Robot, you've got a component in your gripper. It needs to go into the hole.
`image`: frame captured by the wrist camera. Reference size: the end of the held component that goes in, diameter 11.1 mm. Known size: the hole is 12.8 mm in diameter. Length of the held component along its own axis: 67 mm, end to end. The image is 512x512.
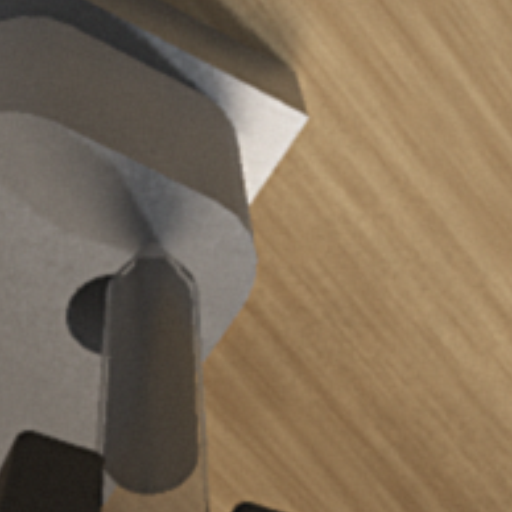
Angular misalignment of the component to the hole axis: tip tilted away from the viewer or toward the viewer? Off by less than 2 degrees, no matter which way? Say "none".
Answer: none

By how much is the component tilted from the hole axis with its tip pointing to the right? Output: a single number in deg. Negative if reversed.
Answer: 1

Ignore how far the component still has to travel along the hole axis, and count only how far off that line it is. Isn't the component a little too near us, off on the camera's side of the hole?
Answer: Yes

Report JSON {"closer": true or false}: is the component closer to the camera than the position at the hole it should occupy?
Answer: {"closer": true}

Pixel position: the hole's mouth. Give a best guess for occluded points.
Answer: [115, 315]

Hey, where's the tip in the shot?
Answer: [153, 251]

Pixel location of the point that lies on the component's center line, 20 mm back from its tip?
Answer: [152, 348]

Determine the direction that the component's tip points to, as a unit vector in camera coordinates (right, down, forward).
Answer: [-0.09, -0.33, 0.94]

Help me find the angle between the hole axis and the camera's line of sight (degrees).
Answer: 36

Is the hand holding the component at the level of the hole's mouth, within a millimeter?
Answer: Yes

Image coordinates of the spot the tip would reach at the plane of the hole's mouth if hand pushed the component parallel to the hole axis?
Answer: [153, 251]

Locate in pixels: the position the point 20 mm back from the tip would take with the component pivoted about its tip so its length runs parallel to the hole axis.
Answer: [154, 350]
